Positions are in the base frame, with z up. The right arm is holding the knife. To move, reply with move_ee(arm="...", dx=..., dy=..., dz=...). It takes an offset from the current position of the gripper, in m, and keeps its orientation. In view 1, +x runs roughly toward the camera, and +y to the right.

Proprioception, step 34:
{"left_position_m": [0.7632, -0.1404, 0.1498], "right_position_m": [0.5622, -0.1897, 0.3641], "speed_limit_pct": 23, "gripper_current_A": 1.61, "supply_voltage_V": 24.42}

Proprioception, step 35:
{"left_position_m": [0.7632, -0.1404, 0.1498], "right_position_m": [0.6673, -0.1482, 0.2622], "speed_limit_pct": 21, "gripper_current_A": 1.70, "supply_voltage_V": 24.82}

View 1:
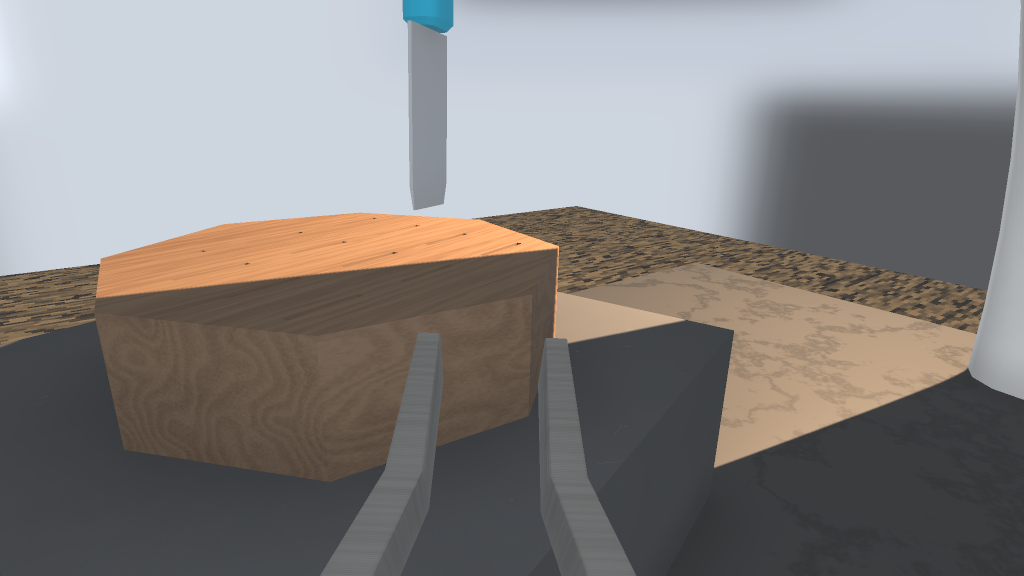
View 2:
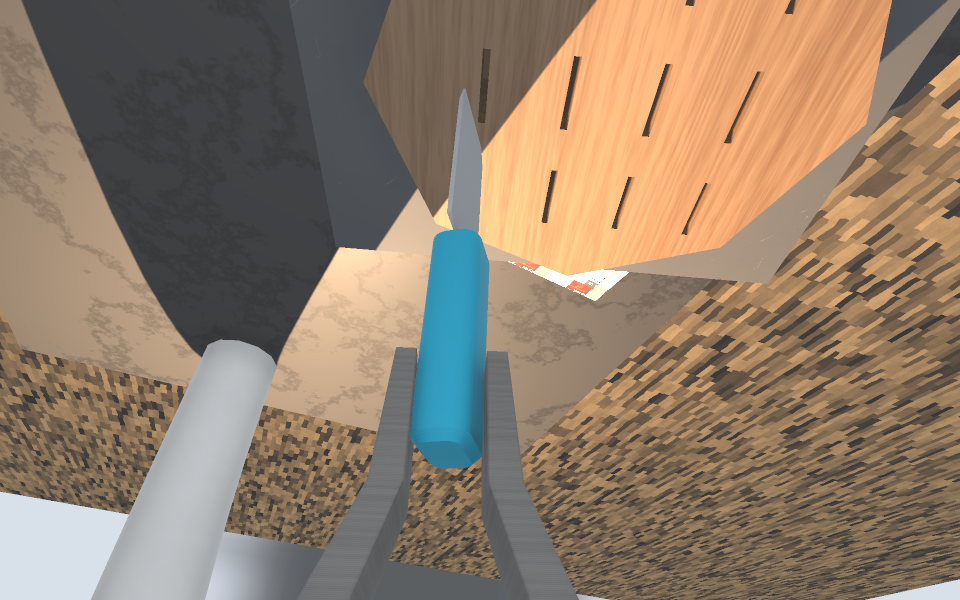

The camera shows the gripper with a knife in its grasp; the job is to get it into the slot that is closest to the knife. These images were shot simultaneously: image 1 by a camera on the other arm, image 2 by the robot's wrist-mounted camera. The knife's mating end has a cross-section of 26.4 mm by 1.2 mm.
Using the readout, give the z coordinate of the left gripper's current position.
0.1498 m
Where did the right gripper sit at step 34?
[0.5622, -0.1897, 0.3641]
